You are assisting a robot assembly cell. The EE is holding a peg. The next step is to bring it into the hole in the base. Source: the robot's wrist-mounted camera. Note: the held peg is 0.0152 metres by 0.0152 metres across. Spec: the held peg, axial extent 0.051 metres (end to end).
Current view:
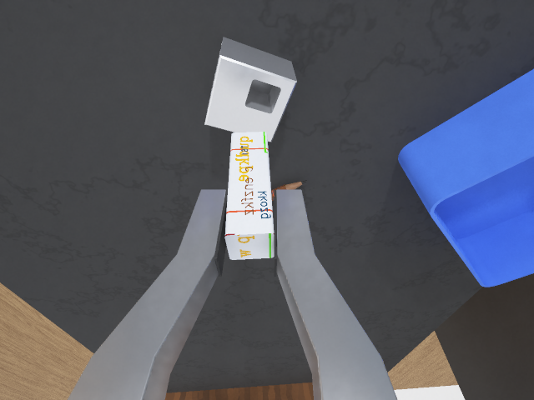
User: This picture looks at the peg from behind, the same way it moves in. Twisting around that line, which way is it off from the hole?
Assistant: Counterclockwise.
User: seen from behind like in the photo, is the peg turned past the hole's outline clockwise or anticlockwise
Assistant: anticlockwise
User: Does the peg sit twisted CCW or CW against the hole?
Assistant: It sits twisted 20° CCW.
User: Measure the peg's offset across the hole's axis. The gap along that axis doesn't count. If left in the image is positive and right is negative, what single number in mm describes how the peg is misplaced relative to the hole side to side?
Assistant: +7.2 mm
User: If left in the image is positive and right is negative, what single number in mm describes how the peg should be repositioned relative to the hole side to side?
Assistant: -7.2 mm
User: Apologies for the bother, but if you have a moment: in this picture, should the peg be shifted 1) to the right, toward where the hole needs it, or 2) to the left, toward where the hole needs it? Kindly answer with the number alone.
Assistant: 1
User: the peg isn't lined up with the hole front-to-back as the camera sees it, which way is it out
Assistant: back, away from the camera
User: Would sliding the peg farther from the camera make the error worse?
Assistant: Yes
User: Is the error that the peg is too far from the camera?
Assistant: Yes
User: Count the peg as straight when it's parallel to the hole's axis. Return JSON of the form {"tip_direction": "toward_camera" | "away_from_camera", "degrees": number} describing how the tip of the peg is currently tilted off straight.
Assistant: {"tip_direction": "toward_camera", "degrees": 4}
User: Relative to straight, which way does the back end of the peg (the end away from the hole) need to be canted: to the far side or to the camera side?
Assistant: Camera side
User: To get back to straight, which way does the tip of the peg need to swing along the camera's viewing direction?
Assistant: Away from the camera
